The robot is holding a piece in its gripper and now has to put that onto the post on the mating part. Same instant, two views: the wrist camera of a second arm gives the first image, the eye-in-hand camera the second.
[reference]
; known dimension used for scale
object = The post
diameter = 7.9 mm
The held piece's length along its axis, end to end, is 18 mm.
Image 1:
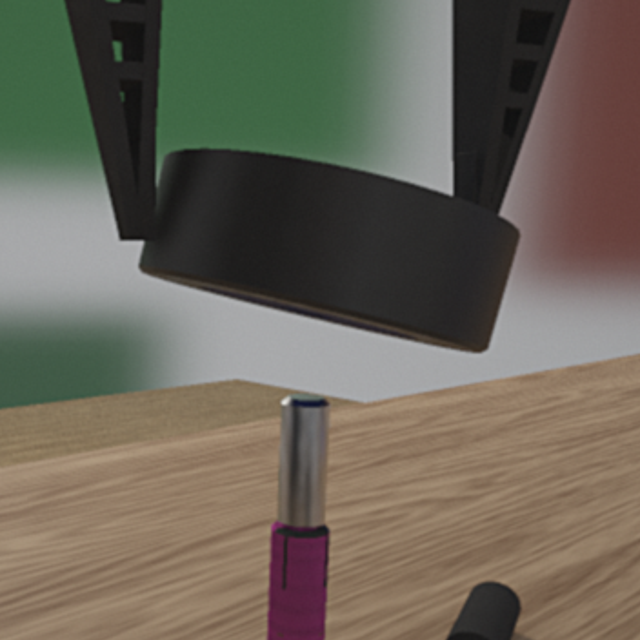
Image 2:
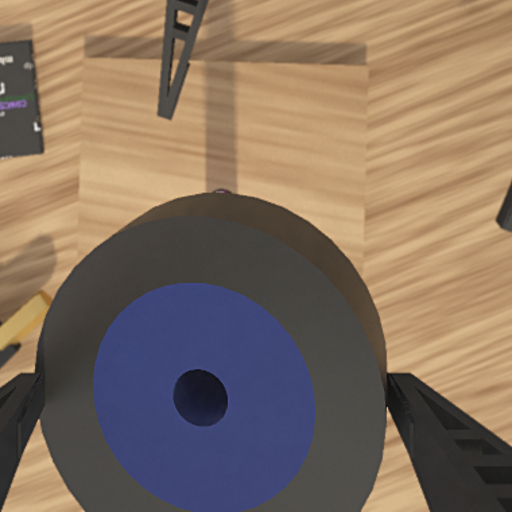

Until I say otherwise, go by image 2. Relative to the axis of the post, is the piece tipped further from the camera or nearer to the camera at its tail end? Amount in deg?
nearer, 1°

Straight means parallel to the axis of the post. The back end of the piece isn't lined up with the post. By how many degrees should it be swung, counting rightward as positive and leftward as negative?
+14°

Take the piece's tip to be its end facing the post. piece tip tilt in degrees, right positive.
14

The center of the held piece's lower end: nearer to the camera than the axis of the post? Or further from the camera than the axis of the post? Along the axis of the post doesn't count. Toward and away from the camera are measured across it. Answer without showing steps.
further

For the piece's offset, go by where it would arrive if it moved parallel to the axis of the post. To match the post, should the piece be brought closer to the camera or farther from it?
Closer

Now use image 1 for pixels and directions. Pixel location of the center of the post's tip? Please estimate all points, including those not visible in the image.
[306, 396]

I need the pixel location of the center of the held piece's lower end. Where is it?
[305, 312]

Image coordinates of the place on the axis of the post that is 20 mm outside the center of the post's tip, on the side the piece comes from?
[311, 271]

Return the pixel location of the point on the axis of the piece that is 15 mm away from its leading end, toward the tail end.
[329, 220]

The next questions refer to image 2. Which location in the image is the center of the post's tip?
[225, 312]

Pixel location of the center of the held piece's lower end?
[226, 349]

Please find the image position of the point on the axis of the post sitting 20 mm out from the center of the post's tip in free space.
[227, 358]

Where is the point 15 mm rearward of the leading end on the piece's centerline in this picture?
[205, 388]

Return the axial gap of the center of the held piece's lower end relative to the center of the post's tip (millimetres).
13.5 mm

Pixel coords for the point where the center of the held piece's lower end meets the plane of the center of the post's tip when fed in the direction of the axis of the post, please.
[225, 319]

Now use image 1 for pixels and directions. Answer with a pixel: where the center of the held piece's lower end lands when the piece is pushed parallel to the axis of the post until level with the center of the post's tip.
[302, 395]

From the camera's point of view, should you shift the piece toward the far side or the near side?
The near side

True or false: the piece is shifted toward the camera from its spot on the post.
False

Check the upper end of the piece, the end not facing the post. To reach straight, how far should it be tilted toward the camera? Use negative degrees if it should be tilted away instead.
6°
